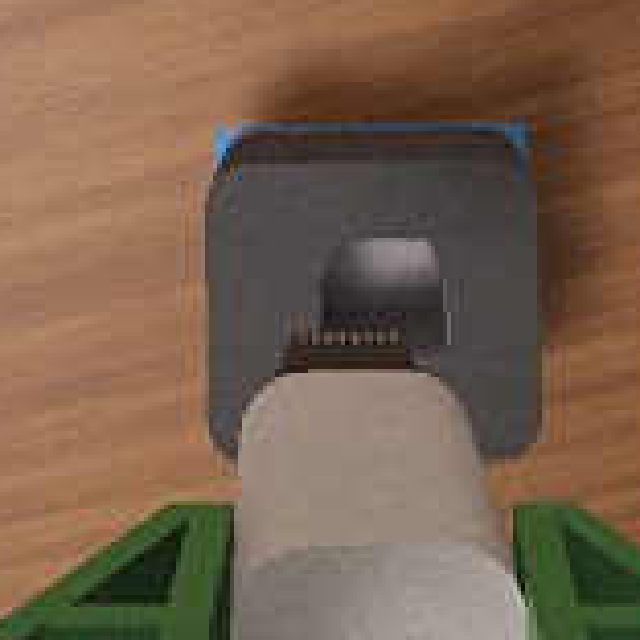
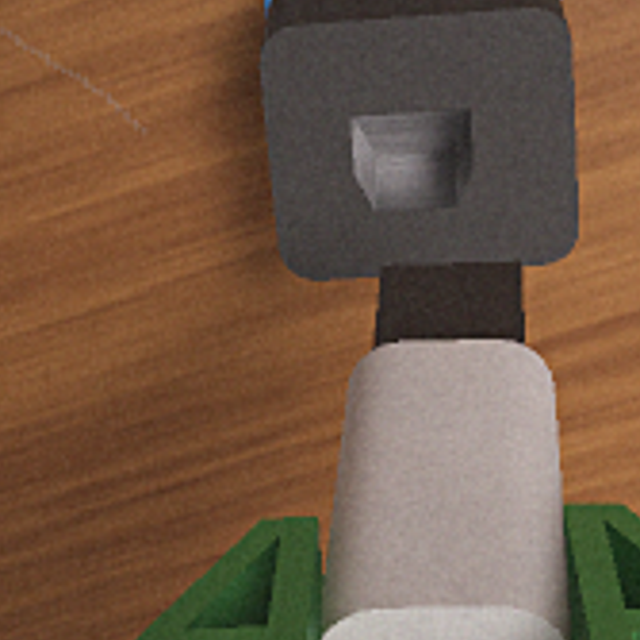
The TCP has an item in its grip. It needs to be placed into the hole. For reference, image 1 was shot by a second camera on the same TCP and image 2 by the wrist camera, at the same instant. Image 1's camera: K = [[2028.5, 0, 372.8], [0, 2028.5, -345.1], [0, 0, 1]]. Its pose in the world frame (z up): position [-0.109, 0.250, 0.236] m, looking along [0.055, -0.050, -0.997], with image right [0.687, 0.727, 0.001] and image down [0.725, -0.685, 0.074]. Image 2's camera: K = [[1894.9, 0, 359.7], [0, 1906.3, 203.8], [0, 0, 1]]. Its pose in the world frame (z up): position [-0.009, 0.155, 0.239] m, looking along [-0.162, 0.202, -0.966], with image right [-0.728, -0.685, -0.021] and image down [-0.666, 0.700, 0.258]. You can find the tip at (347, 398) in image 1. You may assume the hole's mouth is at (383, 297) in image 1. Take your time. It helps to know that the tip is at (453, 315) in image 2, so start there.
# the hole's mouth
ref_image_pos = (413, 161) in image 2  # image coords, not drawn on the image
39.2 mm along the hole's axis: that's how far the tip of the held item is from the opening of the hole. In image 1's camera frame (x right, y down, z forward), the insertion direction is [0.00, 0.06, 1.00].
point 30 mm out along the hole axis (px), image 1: (384, 379)
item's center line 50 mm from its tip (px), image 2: (445, 627)
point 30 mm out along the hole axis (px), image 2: (418, 268)
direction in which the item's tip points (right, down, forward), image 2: [0.06, -0.41, 0.91]
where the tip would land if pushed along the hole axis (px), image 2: (442, 168)
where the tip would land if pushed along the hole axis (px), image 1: (352, 287)
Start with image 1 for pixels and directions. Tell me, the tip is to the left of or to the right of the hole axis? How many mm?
left, 3.3 mm
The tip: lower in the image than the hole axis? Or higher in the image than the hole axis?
higher
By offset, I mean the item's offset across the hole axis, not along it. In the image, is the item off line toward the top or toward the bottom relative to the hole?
Toward the top
